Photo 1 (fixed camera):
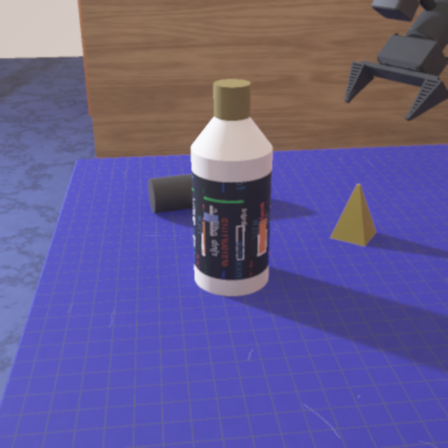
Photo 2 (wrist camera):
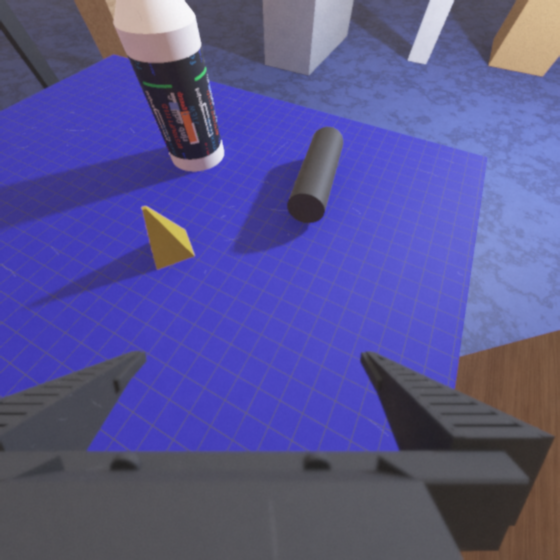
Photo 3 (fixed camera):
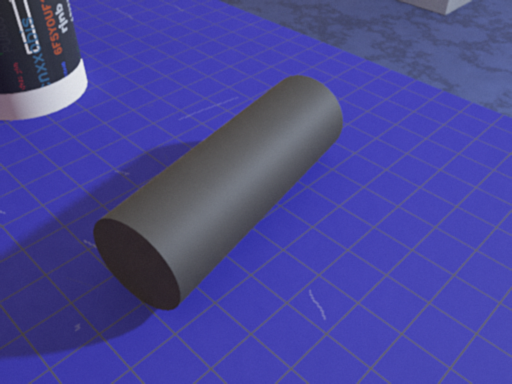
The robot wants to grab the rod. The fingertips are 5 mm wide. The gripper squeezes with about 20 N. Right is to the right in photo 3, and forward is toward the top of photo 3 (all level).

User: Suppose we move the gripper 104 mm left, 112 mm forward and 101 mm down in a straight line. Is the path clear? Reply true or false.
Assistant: false
